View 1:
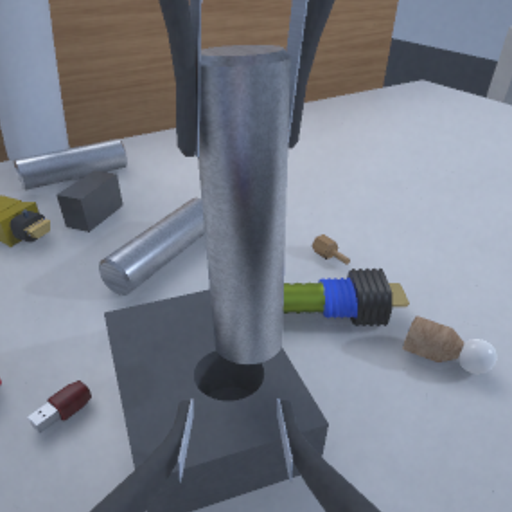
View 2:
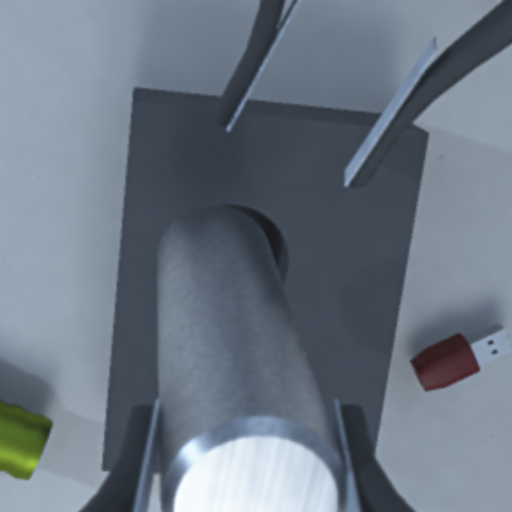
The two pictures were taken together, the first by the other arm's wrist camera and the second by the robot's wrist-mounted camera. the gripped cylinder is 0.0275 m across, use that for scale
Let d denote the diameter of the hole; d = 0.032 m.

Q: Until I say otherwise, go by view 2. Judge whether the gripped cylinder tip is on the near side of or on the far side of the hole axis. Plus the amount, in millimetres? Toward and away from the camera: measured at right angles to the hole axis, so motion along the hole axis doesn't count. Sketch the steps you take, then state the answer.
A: View 2: tip at (213, 257), hole at (229, 263)
View 1: tip at (248, 345), hole at (229, 373)
Let g be the gap along the axis, d the offset away from view 2's camera, and s the offset to the right in view 2
s ≈ -3.4 mm
In view 2 it looks -2.5 mm out along the axis: 0.3 g + 0.95 d + 0.02 s = -2.5
In view 1 it looks 10.9 mm out along the axis: 0.68 g + 0.58 d - 0.45 s = 10.9
Solving: g = 21.8 mm, d = -9.5 mm
Answer: 9.5 mm to the near side
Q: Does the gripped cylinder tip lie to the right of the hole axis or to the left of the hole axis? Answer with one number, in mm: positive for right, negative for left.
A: -3.4
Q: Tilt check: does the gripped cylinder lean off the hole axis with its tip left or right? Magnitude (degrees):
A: 2° right
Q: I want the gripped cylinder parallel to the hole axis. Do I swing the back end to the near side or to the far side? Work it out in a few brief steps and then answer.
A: Tip at (213, 257)
50 mm back along its center line: (229, 347)
If it were straight, that would be at (232, 329)
The difference has a component of 16.9 px to the far side
At about 4.83 px/mm, that's 16.9 / 4.83 = 3.5 mm
Its back end leans asin(3.5 / 50) = 4° that way, so its tip points to the near side
Answer: Near side
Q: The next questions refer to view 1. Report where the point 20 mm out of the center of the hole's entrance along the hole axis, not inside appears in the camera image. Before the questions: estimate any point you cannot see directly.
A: (227, 340)
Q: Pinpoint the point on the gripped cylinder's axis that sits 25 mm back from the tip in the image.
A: (246, 293)
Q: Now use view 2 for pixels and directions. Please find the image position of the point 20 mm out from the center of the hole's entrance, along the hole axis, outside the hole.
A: (236, 286)
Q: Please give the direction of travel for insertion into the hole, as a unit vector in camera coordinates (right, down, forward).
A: [-0.10, -0.28, 0.95]
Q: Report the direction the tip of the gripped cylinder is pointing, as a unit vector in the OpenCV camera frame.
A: [-0.09, -0.36, 0.93]
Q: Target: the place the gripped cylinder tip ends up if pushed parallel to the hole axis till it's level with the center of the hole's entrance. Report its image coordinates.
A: (207, 234)
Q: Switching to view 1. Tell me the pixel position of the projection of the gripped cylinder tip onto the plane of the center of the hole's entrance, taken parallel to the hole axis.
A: (248, 381)
